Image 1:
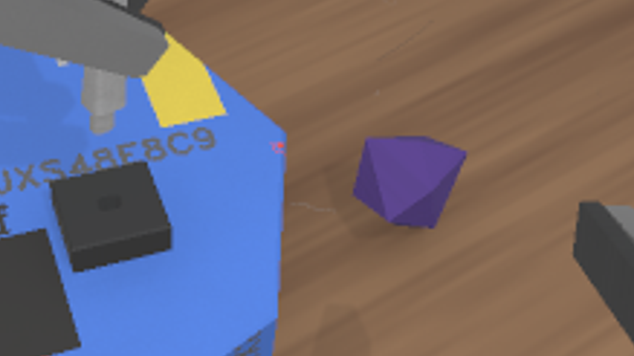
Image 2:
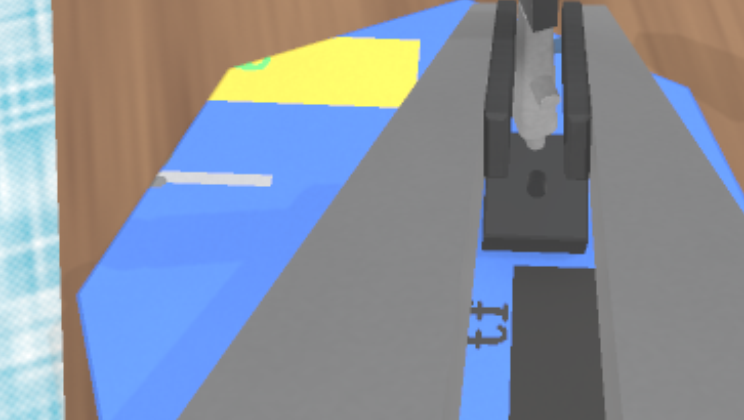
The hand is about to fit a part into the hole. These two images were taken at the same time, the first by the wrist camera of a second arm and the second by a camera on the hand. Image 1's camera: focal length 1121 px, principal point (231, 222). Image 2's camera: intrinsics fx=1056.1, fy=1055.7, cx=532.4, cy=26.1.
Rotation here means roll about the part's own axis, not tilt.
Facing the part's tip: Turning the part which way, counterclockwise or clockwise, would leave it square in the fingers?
Counterclockwise
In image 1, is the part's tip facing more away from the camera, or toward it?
Away
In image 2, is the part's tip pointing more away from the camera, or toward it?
Away
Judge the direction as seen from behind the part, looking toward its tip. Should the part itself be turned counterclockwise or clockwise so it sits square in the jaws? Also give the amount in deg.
20 degrees clockwise
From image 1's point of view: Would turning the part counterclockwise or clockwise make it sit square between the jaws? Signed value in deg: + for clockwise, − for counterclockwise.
+20
